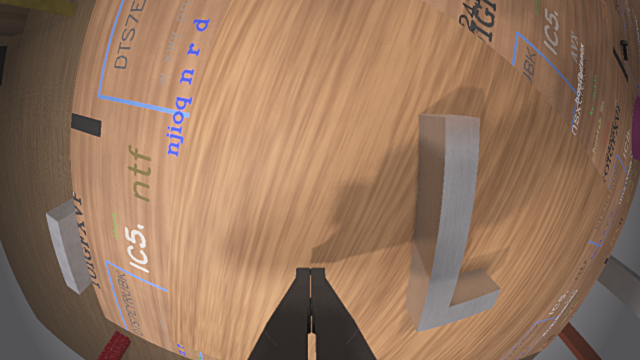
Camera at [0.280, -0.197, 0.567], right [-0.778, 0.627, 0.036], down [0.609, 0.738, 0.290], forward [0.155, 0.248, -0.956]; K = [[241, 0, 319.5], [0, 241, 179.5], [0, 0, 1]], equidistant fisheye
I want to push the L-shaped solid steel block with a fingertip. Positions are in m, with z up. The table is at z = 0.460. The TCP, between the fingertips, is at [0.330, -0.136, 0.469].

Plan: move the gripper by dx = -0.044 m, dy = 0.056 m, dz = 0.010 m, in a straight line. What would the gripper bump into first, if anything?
The L-shaped solid steel block

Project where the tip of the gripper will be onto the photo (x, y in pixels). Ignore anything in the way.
[435, 295]
